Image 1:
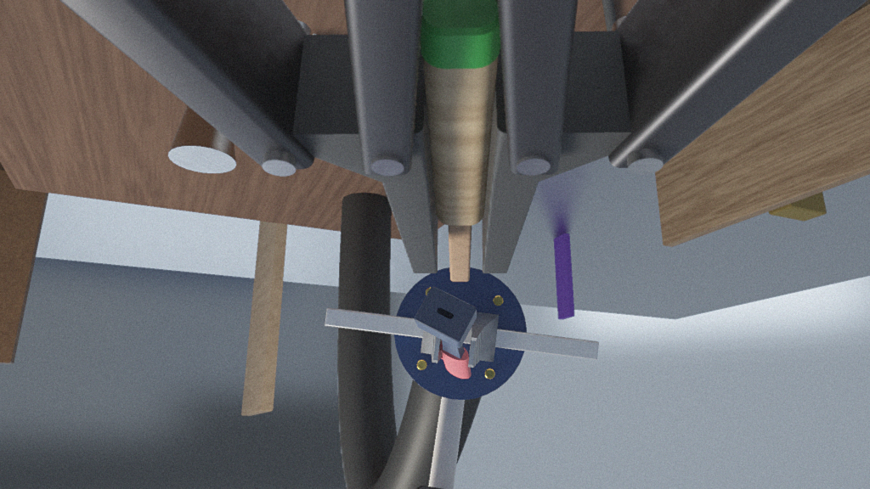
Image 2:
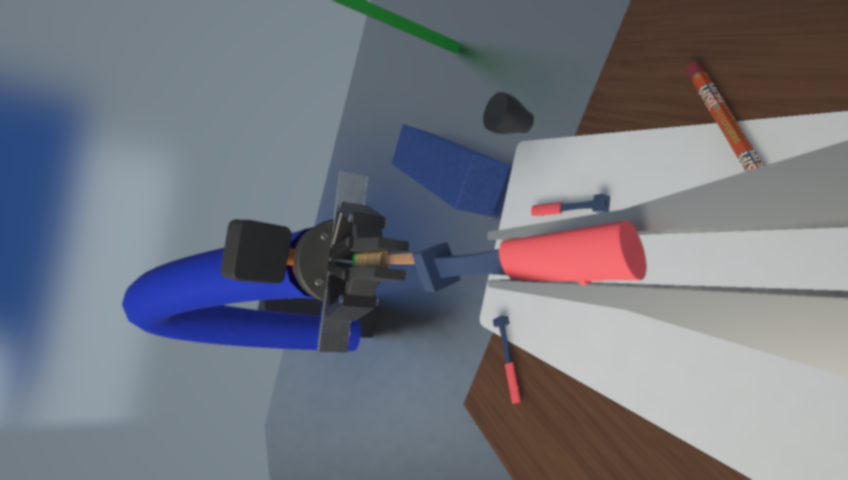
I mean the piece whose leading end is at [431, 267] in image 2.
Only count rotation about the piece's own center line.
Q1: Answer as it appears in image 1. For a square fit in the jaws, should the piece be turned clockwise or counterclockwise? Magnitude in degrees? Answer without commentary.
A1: Counterclockwise, 20.7°
